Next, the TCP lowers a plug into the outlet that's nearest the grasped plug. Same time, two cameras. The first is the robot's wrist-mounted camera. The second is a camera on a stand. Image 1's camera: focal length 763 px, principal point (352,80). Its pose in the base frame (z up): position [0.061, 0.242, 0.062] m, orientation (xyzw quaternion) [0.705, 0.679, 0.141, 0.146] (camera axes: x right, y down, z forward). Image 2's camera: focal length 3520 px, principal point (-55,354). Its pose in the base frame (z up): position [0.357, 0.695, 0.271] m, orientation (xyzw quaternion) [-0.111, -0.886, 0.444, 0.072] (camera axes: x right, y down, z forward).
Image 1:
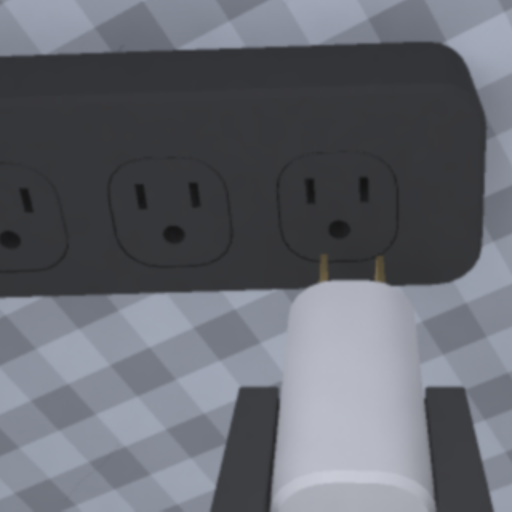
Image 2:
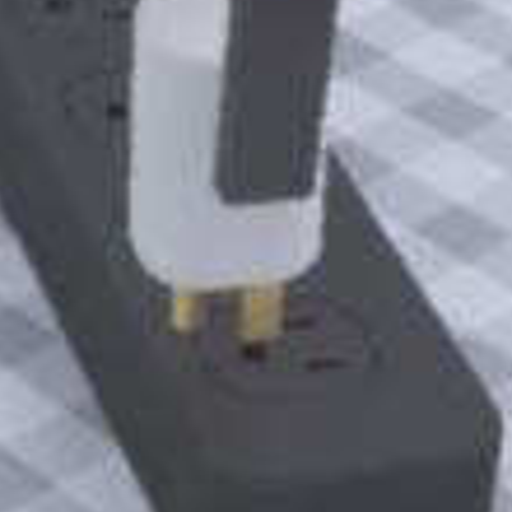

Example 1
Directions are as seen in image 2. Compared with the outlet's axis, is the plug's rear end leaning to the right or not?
No
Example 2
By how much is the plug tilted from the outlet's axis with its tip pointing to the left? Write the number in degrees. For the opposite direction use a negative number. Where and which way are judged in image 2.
-2
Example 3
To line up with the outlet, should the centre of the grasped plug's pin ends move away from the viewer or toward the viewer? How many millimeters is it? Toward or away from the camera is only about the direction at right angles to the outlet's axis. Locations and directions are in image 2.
8 mm away
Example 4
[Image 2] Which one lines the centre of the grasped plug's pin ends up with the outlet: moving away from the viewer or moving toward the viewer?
Away
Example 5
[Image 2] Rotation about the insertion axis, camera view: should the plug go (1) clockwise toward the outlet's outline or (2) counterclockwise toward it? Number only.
2
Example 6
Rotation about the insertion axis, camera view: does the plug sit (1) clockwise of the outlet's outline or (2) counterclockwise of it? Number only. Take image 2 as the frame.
1
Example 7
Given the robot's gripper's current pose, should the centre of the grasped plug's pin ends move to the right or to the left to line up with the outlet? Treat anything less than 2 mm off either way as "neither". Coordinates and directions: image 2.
Right
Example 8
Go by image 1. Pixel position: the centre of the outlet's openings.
(338,208)
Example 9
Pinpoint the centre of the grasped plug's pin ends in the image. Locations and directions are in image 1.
(351,282)
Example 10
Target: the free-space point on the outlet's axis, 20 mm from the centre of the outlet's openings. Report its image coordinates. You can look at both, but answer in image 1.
(336,260)
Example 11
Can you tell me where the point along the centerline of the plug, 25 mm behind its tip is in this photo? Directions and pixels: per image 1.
(351,365)
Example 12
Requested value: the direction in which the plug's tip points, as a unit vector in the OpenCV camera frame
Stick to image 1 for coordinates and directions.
[0.00, -0.44, 0.90]
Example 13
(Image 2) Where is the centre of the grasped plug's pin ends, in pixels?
(220,319)
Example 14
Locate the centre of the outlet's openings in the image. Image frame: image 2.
(285,348)
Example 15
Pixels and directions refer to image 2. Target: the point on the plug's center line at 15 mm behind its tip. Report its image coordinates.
(223,248)
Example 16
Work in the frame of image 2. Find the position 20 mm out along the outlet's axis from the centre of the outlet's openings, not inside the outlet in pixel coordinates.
(295,254)
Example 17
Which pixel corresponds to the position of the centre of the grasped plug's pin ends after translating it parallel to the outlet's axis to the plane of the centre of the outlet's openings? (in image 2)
(216,367)
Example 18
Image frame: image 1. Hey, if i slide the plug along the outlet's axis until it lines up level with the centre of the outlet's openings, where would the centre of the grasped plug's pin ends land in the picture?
(351,255)
